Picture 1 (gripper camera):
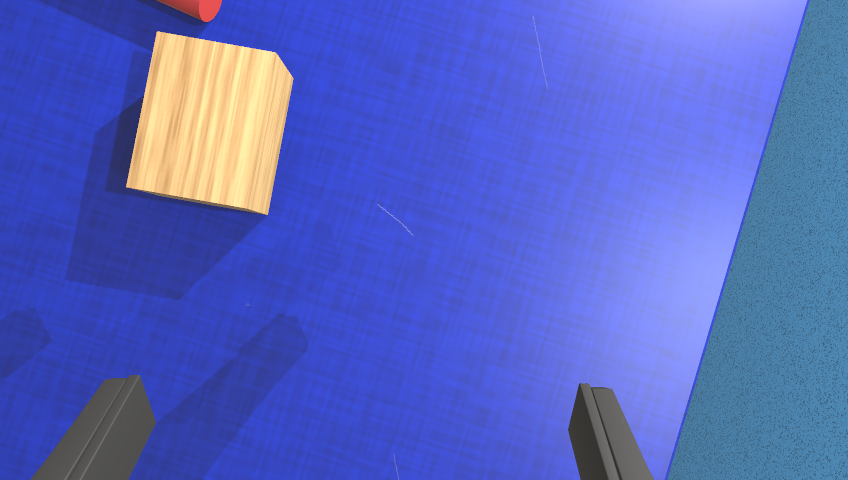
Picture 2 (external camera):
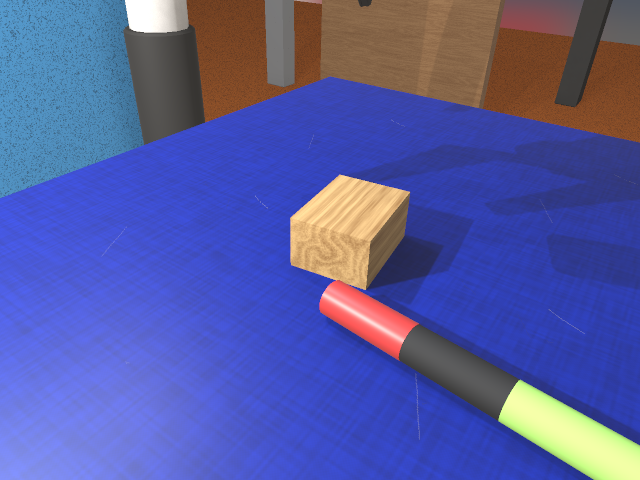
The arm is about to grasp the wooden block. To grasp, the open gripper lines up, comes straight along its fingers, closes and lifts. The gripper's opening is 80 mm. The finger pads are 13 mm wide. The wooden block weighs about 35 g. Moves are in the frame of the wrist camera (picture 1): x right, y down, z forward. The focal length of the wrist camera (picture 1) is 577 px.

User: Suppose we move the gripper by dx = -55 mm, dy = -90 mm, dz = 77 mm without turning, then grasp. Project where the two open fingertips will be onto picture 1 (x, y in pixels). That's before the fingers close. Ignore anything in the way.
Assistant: [92, 54] and [340, 60]

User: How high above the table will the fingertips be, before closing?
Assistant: 33 mm

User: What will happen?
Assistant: The fingers miss it, and close on air.

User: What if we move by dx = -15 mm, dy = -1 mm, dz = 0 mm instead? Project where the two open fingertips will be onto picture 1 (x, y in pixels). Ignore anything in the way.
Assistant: [71, 393] and [494, 401]

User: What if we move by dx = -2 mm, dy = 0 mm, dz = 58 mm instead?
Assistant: [239, 343] and [516, 348]
